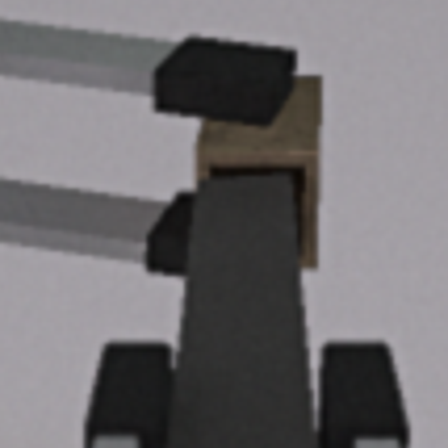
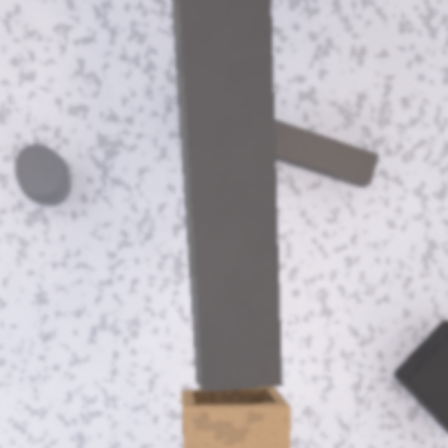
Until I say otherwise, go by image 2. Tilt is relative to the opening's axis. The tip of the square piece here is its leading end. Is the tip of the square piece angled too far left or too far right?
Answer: Too far right

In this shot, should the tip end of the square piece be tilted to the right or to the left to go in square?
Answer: It should be tilted to the left.

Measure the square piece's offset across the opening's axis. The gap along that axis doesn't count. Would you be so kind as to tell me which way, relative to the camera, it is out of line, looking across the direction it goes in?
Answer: Toward the camera

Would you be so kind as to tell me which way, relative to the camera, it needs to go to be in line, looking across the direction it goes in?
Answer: Away from the camera

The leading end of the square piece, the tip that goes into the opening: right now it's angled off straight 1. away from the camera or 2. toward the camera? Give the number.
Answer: 2

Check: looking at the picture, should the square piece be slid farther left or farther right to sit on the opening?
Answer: Farther left

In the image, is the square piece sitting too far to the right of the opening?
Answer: Yes
